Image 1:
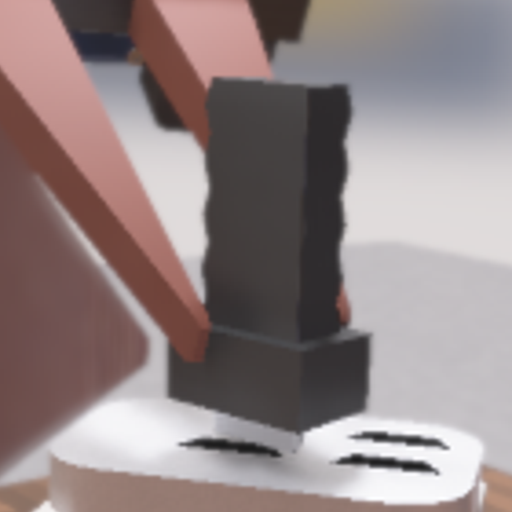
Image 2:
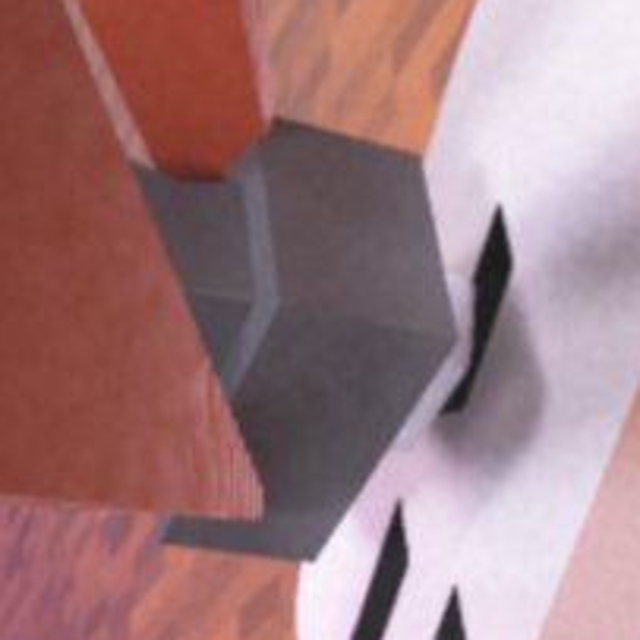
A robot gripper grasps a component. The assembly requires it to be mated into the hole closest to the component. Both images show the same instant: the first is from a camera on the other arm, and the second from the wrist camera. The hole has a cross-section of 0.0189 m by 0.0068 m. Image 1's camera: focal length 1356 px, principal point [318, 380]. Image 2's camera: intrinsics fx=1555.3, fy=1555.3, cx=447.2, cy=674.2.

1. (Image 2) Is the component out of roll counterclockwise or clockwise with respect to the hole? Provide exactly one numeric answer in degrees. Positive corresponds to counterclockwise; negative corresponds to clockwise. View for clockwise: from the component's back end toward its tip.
-26
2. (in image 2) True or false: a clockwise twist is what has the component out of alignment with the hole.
True
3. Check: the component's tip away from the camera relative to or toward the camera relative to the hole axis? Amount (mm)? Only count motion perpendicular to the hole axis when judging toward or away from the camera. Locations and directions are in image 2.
away, 1.8 mm
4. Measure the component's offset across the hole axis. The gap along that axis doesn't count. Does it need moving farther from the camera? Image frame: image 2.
No.
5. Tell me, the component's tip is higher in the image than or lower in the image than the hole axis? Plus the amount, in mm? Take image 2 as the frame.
lower, 5.3 mm
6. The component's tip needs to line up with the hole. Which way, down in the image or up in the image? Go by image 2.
up
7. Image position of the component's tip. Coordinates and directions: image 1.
[264, 438]
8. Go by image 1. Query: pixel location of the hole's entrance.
[233, 446]
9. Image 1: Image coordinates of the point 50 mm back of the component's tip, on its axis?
[276, 145]
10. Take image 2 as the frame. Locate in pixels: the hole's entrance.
[474, 324]
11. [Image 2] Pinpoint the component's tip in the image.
[432, 382]
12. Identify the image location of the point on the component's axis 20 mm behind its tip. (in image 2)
[201, 337]
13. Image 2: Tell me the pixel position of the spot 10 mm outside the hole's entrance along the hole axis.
[363, 300]
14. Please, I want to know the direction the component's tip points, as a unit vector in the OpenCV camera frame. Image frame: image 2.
[0.89, 0.09, 0.44]
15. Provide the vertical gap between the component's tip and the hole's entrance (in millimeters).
1.9 mm
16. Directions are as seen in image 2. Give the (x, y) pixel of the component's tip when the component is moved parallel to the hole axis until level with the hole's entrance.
[453, 386]
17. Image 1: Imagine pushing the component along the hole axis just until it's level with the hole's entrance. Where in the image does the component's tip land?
[264, 449]
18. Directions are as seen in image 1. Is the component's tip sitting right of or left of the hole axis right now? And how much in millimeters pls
right, 5.4 mm
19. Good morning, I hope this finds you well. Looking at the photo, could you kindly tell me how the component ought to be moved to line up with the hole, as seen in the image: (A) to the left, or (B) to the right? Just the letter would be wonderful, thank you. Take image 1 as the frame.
A
